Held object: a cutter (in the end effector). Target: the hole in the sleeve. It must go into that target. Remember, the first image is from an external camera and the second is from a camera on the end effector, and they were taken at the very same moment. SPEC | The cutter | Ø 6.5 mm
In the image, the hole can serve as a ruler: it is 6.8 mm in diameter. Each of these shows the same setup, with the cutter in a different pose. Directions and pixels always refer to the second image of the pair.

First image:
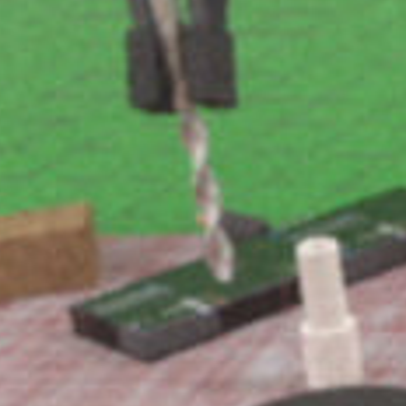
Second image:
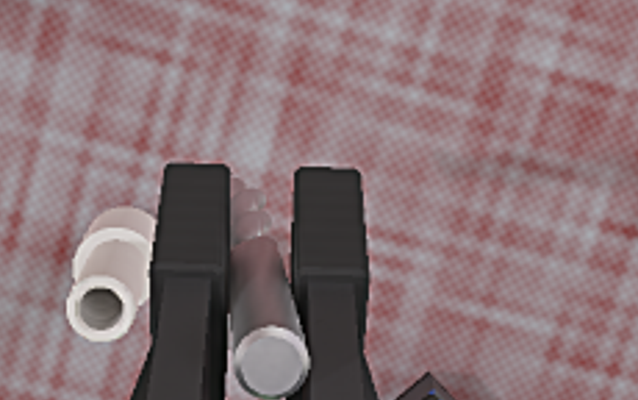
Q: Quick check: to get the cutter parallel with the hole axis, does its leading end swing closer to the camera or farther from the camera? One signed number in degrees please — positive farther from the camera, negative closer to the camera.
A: -3
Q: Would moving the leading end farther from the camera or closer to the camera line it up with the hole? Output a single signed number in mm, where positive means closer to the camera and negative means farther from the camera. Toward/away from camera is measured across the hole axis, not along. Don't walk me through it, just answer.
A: -22.5
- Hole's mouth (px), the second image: (100, 310)
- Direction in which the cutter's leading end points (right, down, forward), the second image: [-0.04, -0.13, 0.99]

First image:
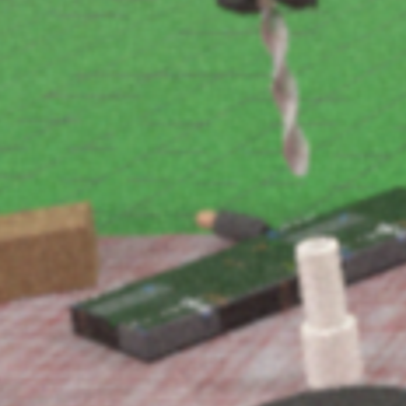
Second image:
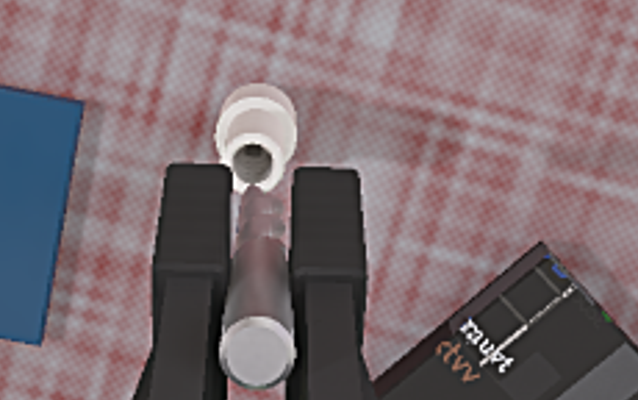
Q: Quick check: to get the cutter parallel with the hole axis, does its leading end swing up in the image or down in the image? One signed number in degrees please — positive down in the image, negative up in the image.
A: -6
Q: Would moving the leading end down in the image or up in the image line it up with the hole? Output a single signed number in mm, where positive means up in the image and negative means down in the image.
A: 1.2
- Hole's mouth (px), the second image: (252, 164)
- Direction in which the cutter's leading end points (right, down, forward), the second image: [0.01, -0.11, 0.99]

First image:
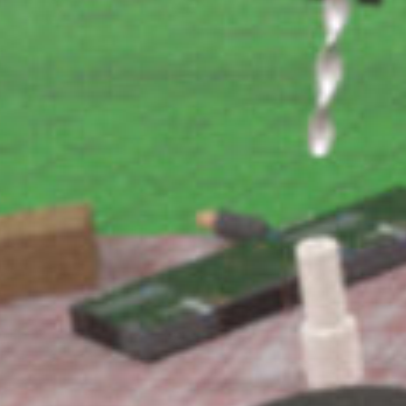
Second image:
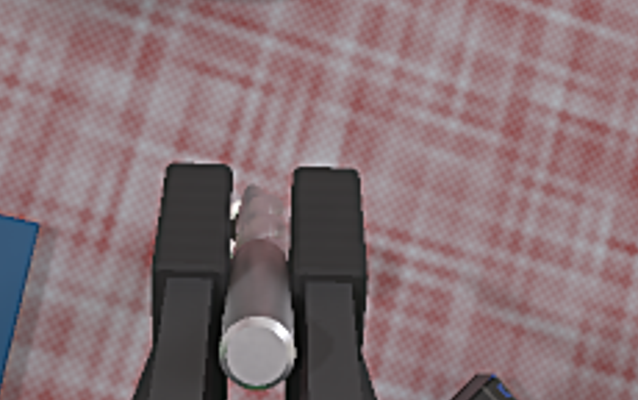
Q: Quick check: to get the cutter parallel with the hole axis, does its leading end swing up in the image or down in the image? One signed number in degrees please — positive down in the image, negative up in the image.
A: 17
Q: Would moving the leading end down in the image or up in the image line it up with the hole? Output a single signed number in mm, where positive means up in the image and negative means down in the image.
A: -1.0
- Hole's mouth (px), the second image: (250, 229)
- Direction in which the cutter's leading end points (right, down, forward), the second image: [0.01, -0.11, 0.99]

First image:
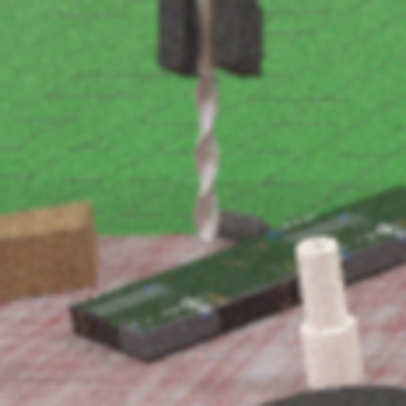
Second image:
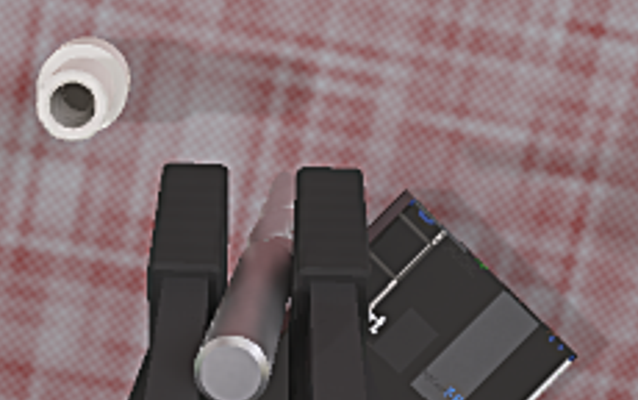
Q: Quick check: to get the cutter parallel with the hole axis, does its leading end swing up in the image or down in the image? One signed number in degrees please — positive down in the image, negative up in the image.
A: 0
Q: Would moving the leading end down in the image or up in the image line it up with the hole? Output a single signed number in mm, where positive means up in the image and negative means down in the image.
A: 12.6
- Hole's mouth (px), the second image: (72, 105)
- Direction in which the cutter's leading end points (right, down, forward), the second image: [0.09, -0.15, 0.98]

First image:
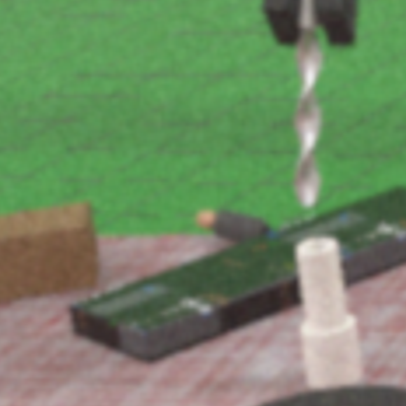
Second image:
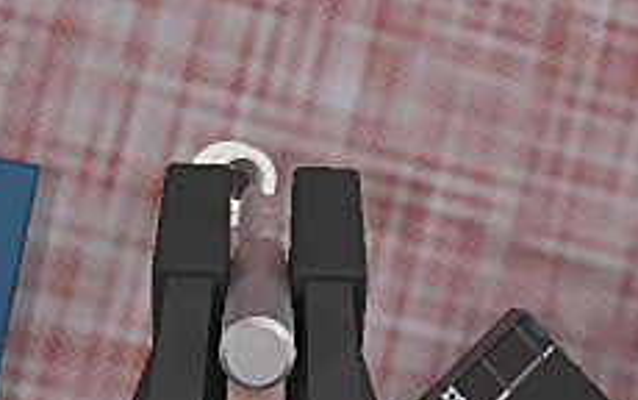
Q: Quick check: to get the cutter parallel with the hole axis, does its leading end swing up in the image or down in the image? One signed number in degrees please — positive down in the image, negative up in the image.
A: 10
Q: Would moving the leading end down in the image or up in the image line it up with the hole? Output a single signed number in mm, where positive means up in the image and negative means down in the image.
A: 3.8
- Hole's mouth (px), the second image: (242, 179)
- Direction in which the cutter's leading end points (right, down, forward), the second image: [0.01, -0.11, 0.99]

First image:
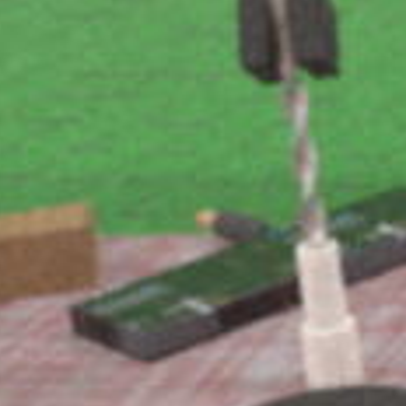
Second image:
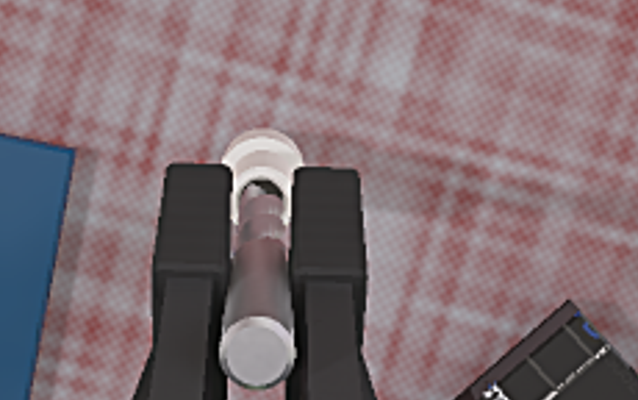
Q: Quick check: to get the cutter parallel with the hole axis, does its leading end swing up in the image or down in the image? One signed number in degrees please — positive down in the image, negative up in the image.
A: 0
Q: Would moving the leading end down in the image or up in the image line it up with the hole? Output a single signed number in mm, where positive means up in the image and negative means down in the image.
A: 0.0
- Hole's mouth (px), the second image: (261, 201)
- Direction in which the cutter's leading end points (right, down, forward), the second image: [0.01, -0.11, 0.99]
